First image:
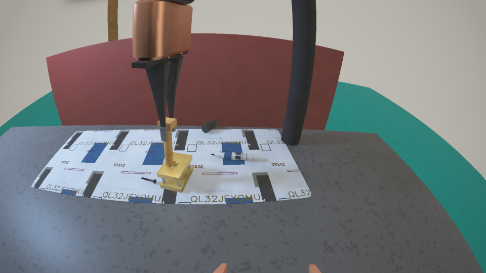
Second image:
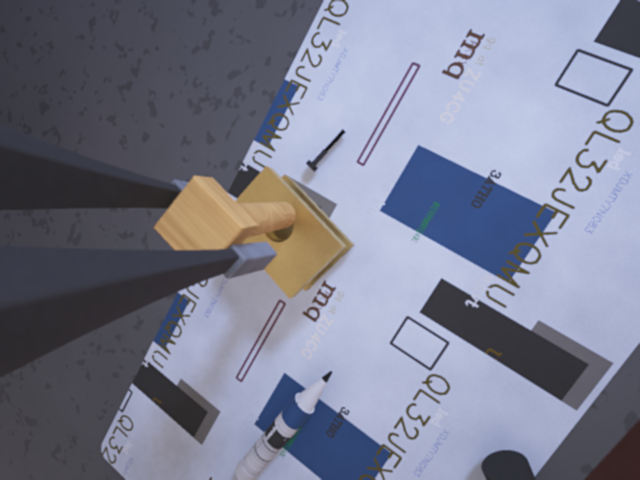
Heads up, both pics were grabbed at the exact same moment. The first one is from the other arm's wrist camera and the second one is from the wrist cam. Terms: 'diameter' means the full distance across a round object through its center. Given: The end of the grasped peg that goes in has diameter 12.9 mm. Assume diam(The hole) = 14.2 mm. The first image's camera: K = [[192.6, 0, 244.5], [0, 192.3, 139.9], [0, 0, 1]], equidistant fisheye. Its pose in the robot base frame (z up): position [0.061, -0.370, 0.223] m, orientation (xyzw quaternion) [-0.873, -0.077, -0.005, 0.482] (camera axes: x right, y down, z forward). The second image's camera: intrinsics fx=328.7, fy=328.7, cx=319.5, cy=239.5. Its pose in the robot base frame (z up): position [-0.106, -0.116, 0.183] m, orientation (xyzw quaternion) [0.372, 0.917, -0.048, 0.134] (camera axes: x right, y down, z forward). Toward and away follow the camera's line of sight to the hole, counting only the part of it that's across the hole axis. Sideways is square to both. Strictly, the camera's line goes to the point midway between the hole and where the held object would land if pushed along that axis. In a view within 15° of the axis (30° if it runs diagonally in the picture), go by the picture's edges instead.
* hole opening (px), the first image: (173, 164)
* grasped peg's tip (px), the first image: (169, 163)
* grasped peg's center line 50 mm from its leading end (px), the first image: (167, 134)
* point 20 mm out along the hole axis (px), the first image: (171, 154)
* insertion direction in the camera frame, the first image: [-0.08, 0.84, 0.53]
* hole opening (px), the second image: (278, 226)
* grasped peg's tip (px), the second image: (283, 214)
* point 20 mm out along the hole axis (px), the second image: (260, 224)
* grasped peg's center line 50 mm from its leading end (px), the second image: (234, 222)
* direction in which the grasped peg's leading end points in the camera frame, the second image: [0.23, -0.12, 0.97]
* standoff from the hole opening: 0.9 mm
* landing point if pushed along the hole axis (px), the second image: (283, 215)
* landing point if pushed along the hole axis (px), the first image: (169, 164)

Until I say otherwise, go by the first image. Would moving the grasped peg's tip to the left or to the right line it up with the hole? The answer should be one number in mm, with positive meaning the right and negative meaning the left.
6.0

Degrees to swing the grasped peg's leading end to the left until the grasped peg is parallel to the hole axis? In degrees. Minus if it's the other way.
-5

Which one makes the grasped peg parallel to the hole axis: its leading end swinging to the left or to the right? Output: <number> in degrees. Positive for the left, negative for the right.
-5

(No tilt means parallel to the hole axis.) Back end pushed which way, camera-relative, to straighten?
Toward the camera.

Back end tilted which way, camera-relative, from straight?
Away from the camera.
